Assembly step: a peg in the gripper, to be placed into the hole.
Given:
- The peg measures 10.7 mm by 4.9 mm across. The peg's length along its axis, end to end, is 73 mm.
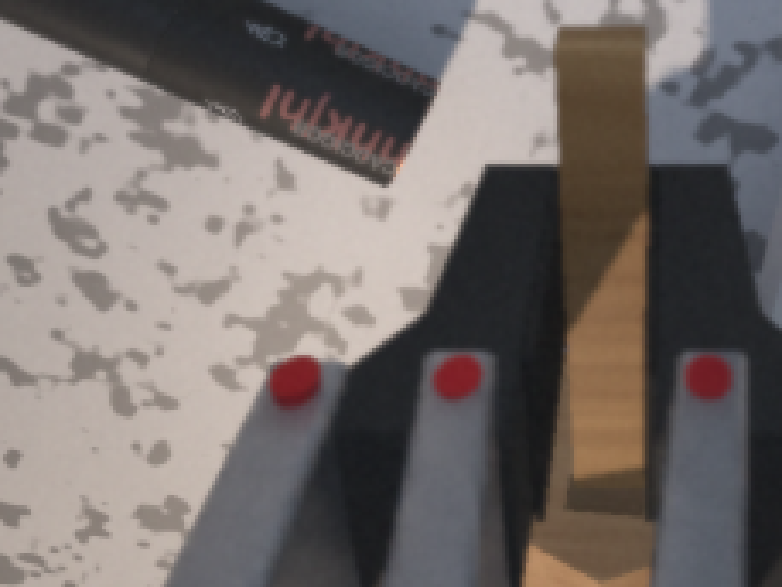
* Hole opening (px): (605, 495)
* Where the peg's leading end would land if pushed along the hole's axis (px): (610, 497)
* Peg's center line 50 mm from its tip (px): (605, 193)

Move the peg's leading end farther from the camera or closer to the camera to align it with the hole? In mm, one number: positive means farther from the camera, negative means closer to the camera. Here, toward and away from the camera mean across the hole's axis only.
0.3

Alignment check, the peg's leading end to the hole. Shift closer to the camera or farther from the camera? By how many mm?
Farther, 0.3 mm

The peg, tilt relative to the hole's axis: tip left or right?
Right

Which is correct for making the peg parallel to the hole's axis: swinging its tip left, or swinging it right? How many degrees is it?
Left, 6.1°
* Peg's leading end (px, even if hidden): (613, 473)

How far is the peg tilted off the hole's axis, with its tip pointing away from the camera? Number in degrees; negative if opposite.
0.6
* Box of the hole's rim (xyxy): [565, 474, 644, 517]
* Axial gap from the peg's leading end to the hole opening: 5.1 mm
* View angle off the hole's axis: 35.7°
